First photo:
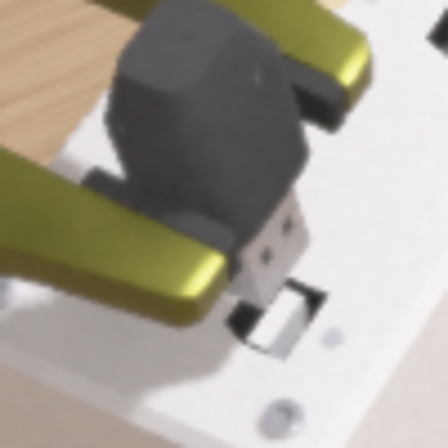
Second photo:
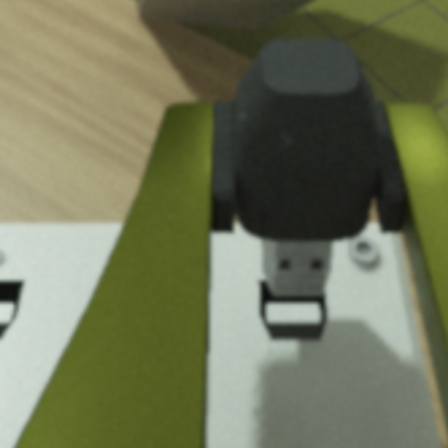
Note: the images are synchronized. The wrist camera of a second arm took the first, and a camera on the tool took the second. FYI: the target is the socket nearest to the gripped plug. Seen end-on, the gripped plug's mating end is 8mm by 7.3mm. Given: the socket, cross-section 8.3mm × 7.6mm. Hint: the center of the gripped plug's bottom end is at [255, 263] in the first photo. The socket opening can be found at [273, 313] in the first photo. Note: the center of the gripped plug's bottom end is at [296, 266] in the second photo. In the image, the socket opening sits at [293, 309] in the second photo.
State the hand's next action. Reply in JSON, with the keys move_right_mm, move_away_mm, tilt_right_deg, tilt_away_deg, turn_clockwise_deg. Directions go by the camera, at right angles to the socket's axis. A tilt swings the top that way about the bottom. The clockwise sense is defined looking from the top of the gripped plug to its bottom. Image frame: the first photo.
{"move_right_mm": 0.1, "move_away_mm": -0.1, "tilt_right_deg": 0, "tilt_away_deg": 0, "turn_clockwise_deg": 0}
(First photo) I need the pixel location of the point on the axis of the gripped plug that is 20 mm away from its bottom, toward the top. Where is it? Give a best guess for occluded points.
[207, 128]
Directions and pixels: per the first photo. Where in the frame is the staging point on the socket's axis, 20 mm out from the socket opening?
[229, 185]
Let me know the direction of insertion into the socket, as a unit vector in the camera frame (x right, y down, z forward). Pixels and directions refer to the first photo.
[0.10, 0.58, 0.81]
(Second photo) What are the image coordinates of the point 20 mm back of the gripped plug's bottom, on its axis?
[304, 145]
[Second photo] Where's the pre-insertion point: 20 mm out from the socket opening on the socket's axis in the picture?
[300, 197]
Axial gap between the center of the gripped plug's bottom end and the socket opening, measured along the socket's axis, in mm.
8 mm
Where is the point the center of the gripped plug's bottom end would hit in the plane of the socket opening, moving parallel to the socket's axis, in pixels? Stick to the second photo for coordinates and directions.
[293, 310]
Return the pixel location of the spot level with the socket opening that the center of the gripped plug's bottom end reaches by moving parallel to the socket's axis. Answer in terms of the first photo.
[272, 313]
